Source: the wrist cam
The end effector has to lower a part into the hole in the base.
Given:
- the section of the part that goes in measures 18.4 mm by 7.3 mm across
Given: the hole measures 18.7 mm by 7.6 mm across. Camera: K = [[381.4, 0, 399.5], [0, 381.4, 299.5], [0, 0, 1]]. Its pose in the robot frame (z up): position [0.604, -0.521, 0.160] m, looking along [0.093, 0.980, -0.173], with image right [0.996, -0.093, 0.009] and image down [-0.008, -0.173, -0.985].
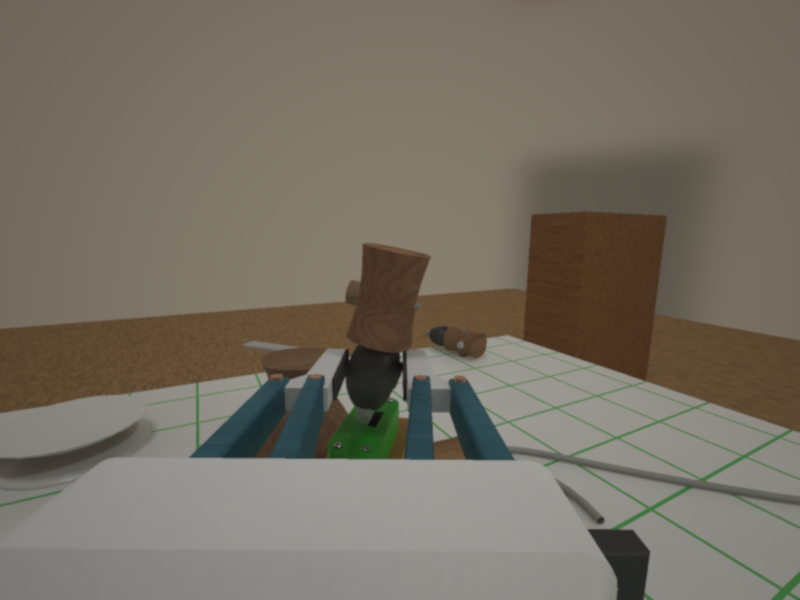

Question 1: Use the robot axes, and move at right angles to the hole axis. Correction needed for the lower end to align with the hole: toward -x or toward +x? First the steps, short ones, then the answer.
Move to the right ≈ 4.4 mm, along [1.00, -0.01, 0.00]
Move away from the viewer ≈ 7.0 mm, along [0.01, 1.00, 0.00]
x: 4.4 × 1.0 + 7.0 × 0.01 = 4.5 mm
Answer: +x

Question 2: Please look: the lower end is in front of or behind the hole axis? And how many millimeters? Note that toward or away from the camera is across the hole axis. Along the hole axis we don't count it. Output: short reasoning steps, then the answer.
Lower end at (364, 415), hole at (373, 418)
Gap along the axis ≈ 5.2 mm
Pushed straight in, it lands at (365, 425)
Its miss has a component of 6.5 px toward the viewer
Scale that way ≈ 0.92 px/mm
Offset = 6.5 / 0.92 = 7.1 mm
Answer: 7.1 mm in front

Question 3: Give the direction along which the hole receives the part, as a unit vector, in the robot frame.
[0.00, 0.00, -1.00]

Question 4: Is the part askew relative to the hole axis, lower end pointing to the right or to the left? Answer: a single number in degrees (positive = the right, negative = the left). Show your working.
Lower end at (364, 415)
50 mm back along its center line: (383, 323)
If it were straight, that would be at (364, 321)
The difference has a component of 18.8 px to the right
At about 2.04 px/mm, that's 18.8 / 2.04 = 9.2 mm
Its top leans asin(9.2 / 50) = 11° that way, so its lower end points to the left
Answer: -11

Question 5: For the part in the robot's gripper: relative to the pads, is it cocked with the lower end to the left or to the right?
Left

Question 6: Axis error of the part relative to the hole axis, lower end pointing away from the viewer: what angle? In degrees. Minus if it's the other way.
+3

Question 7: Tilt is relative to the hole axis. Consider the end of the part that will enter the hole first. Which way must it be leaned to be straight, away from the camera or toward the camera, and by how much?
Toward the camera, 3°

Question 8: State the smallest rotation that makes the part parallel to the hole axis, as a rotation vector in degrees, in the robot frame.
[-3, -11, 0]

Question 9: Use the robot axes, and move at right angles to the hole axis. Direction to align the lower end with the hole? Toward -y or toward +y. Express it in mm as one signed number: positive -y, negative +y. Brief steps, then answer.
Move to the right ≈ 4.4 mm, along [1.00, -0.01, 0.00]
Move away from the viewer ≈ 7.0 mm, along [0.01, 1.00, 0.00]
y: 4.4 × -0.01 + 7.0 × 1.0 = 7.0 mm
Answer: -7.0

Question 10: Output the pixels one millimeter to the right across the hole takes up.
1.9

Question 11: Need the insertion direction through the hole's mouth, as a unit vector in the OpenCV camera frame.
[-0.01, 0.98, 0.17]

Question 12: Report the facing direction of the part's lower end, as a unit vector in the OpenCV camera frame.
[-0.19, 0.96, 0.20]

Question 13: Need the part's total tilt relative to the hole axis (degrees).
11
